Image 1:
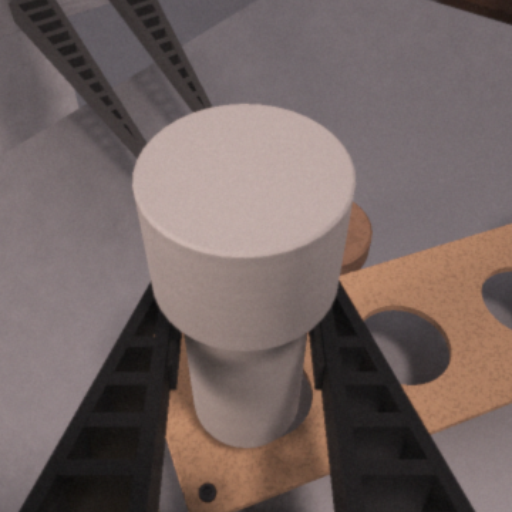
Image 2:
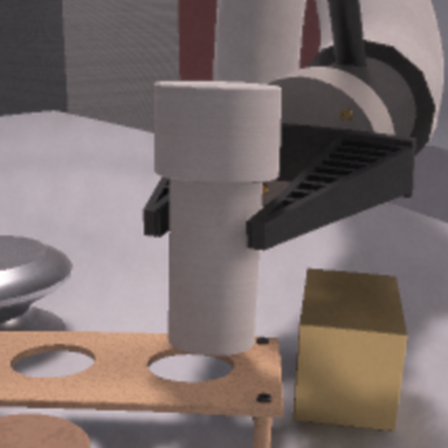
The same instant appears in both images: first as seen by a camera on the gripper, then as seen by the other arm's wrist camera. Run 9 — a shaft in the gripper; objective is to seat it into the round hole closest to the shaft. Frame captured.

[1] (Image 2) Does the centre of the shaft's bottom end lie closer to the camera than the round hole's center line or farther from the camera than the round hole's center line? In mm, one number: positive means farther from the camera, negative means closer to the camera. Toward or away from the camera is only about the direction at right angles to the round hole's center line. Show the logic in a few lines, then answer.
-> Image 2: leading end at [210, 339], round hole at [190, 363]
Image 1: leading end at [246, 396], round hole at [262, 391]
Let g be the gap along the axis, d the offset away from image 2's camera, and s the offset to the right in image 2
s ≈ 6.2 mm
In image 2 it looks 7.6 mm out along the axis: 0.92 g + 0.4 d - 0.01 s = 7.6
In image 1 it looks -1.5 mm out along the axis: 0.49 g - 0.78 d - 0.4 s = -1.5
Solving: g = 7.0 mm, d = 3.1 mm
Final answer: 3.1
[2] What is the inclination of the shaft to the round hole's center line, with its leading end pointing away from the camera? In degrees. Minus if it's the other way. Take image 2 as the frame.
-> -2
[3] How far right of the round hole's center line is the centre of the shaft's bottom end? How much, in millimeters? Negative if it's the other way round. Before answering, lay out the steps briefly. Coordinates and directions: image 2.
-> Leading end at [210, 339], round hole at [190, 363]
Gap along the axis ≈ 7.0 mm
Pushed straight in, it lands at [210, 360]
Its miss has a component of 19.8 px right
Scale that way ≈ 3.18 px/mm
Offset = 19.8 / 3.18 = 6.2 mm
Final answer: 6.2
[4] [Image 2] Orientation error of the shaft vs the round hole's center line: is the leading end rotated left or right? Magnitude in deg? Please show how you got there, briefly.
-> Leading end at [210, 339]
50 mm back along its center line: [216, 182]
If it were straight, that would be at [211, 182]
The difference has a component of 4.1 px right
At about 3.43 px/mm, that's 4.1 / 3.43 = 1.2 mm
Its top leans asin(1.2 / 50) = 1° that way, so its leading end points left
Final answer: 1 degree left
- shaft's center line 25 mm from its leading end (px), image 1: [245, 345]
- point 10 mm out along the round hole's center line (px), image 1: [263, 372]
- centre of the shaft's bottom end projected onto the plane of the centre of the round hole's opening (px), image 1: [246, 409]
